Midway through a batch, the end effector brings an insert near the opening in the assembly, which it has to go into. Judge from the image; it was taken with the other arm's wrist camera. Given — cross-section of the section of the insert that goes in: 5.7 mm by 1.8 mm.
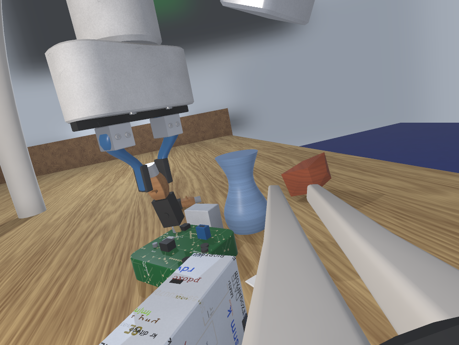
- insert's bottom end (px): (178, 231)
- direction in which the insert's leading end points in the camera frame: [0.31, 0.87, 0.37]
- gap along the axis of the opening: 0.17 cm
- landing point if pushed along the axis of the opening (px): (179, 233)
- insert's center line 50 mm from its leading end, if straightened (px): (165, 176)
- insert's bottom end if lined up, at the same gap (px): (201, 224)
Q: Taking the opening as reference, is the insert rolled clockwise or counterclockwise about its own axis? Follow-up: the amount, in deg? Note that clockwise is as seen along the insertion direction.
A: Unclear from this view: probably between 16.0° clockwise and 54.0° counterclockwise. I'd look again from closer, or from another side.
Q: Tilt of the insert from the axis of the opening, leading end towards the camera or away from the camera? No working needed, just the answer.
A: away
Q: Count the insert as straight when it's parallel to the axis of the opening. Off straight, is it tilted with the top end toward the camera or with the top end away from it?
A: Top toward
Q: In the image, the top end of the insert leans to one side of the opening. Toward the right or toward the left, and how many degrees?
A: Toward the left, 9.4°
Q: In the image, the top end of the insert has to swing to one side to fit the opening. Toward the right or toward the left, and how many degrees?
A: Toward the right, 9.4°
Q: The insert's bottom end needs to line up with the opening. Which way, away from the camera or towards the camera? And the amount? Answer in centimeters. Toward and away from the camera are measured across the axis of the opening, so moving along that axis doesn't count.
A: Can't tell exactly from this view: probably between 0.60 cm towards and 0.40 cm away. A closer look or another angle would help.
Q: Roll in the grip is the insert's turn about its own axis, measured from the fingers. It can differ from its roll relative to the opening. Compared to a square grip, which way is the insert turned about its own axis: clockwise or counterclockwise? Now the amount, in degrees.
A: Can't tell exactly from this view: somewhere between 13.0° clockwise and 57.0° counterclockwise. I'd look again from closer, or from another side.
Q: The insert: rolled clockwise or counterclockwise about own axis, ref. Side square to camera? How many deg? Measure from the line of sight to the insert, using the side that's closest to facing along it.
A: Unclear from this view: probably between 76.0° clockwise and 5.0° clockwise. I'd look again from closer, or from another side.
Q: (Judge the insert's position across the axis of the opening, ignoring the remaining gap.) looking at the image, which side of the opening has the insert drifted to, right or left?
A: left
